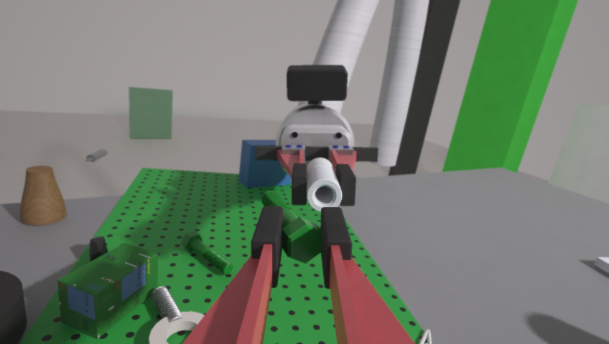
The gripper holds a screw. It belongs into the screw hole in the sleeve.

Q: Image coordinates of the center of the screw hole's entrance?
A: (324, 196)
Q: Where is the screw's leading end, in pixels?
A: (269, 198)
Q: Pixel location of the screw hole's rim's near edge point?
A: (325, 186)
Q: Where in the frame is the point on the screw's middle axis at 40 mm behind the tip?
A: (298, 234)
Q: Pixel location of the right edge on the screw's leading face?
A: (277, 198)
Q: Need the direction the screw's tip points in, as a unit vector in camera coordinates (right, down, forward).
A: [-0.33, -0.25, 0.91]
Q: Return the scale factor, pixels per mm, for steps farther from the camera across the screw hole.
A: 2.0
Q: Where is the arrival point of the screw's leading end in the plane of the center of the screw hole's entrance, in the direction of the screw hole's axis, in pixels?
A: (271, 192)
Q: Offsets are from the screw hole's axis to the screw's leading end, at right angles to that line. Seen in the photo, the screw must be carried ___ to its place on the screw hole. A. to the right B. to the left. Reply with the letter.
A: A
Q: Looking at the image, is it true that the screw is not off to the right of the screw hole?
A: Yes
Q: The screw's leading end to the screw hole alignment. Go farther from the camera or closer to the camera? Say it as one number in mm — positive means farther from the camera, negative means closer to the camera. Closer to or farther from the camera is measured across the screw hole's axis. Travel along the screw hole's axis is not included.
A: 0
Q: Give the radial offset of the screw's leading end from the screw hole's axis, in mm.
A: 26 mm
